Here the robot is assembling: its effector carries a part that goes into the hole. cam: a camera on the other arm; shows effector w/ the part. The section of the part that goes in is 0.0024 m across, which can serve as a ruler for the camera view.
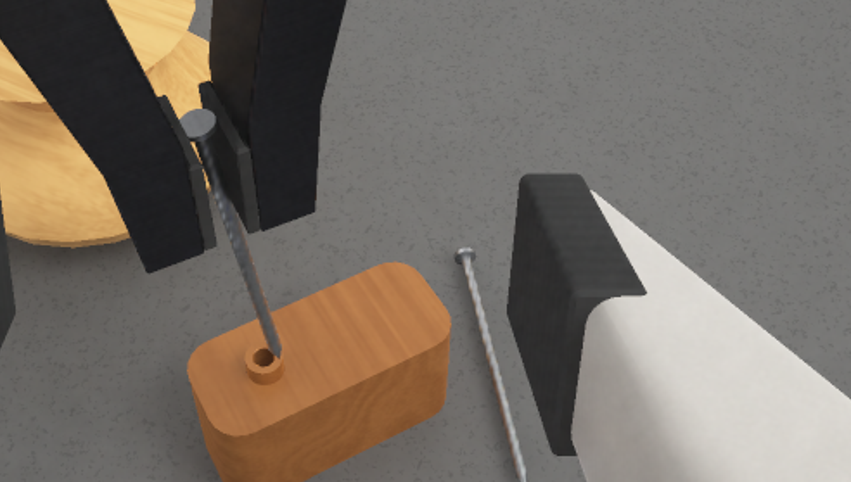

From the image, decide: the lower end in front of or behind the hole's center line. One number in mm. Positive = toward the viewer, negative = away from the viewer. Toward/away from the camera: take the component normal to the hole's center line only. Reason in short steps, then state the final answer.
Lower end at (279, 358), hole at (263, 357)
Gap along the axis ≈ 14.5 mm
Pushed straight in, it lands at (285, 401)
Its miss has a component of 47.2 px toward the viewer
Scale that way ≈ 4.61 px/mm
Offset = 47.2 / 4.61 = 10.2 mm
=> 10.2

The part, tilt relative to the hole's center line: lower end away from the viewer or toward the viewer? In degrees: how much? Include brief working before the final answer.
If it were straight, the part would be seen about 33° from end-on
It's seen about 33° from end-on
Its rear end leans 33 - 33 = 0°
=> 0°

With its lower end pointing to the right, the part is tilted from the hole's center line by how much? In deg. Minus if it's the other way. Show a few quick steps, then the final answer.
Lower end at (279, 358)
50 mm back along its center line: (214, 173)
If it were straight, that would be at (252, 161)
The difference has a component of 39.4 px to the left
At about 7.11 px/mm, that's 39.4 / 7.11 = 5.5 mm
Its rear end leans asin(5.5 / 50) = 6° that way, so its lower end points to the right
=> 6
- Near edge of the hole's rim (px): (265, 366)
